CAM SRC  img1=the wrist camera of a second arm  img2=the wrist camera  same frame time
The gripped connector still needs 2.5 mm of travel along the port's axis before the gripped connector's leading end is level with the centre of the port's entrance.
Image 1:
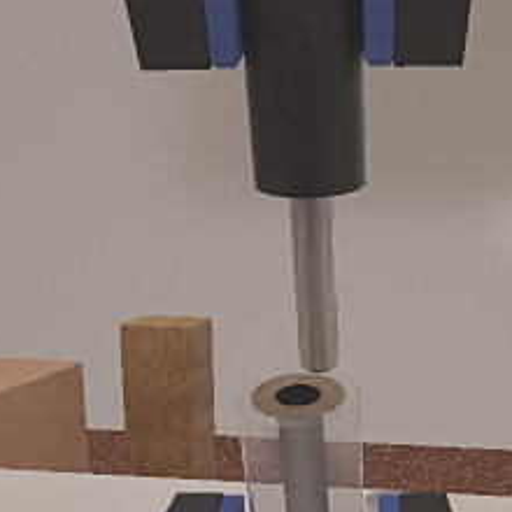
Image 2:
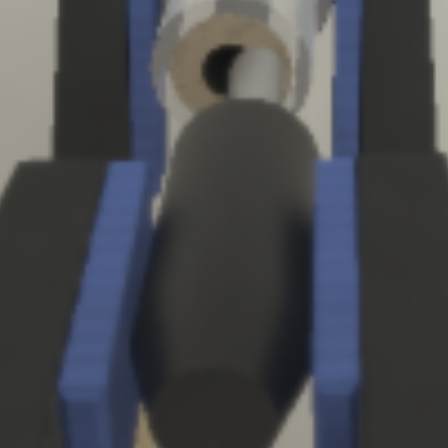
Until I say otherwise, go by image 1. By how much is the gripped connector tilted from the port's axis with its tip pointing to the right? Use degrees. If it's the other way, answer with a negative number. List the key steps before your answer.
Tip at (319, 366)
30 mm back along its center line: (302, 33)
If it were straight, that would be at (298, 35)
The difference has a component of 4.7 px to the right
At about 12.27 px/mm, that's 4.7 / 12.27 = 0.4 mm
Its rear end leans asin(0.4 / 30) = 1° that way, so its tip points to the left
Answer: -1
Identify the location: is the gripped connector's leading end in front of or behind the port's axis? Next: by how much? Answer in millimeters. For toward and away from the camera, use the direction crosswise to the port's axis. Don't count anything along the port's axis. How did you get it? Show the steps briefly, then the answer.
Image 1: tip at (319, 366), port at (298, 395)
Image 2: tip at (258, 69), port at (231, 71)
Let g be the gap along the axis, d the offset away from image 1's camera, and s the offset to the right in image 1
s ≈ 2.4 mm
In image 1 it looks 2.7 mm out along the axis: 0.88 g + 0.48 d - 0.01 s = 2.7
In image 2 it looks -0.5 mm out along the axis: 0.4 g - 0.88 d - 0.24 s = -0.5
Solving: g = 2.5 mm, d = 1.1 mm
Answer: 1.1 mm behind
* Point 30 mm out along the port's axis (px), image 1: (271, 72)
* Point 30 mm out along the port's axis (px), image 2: (197, 261)
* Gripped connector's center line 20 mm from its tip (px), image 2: (244, 179)
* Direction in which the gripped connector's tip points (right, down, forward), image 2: [-0.03, -0.40, 0.92]
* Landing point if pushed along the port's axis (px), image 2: (260, 56)
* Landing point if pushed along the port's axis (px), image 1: (321, 388)
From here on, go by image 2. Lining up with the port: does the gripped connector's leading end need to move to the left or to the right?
Left
